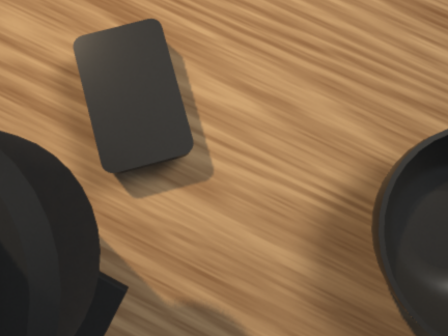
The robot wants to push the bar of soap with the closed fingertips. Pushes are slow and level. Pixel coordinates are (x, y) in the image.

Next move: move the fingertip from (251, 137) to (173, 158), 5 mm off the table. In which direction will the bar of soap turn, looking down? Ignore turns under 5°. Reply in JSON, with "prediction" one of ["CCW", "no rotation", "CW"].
{"prediction": "CW"}
